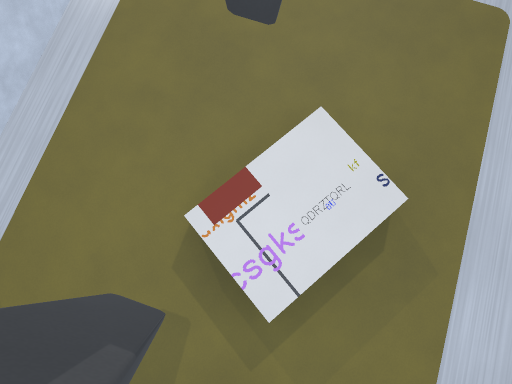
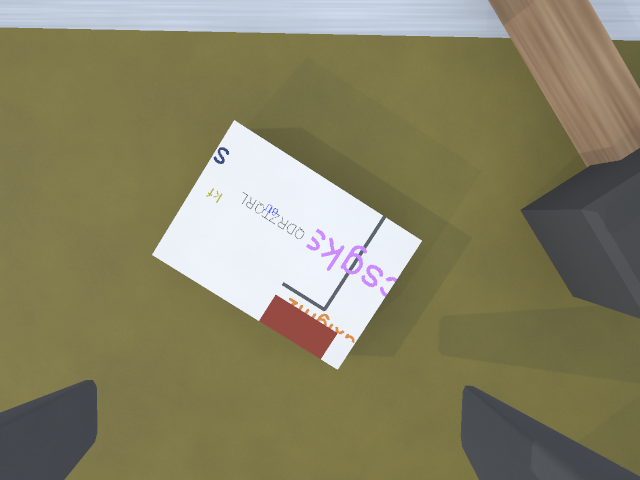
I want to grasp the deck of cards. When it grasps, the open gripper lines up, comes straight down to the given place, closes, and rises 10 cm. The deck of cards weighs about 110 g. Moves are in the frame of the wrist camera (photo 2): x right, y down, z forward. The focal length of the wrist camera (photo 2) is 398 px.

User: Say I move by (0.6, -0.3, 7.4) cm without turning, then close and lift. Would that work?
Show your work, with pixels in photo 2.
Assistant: Open fingertips: (197, 336) and (420, 339)
Their height above the table: 1.0 cm
Way in: clear.
The fingers overlap it by 1.0 cm from their tips.
They meet a corner or a slope.
That's too steep for friction to hold.
Answer: No

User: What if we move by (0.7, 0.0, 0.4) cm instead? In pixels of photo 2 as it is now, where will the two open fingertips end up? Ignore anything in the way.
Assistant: (128, 403) and (479, 408)

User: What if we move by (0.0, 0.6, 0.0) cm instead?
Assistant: (97, 428) and (461, 433)

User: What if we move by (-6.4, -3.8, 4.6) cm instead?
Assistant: (3, 268) and (265, 272)

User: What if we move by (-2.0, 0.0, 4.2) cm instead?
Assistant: (106, 364) and (375, 368)
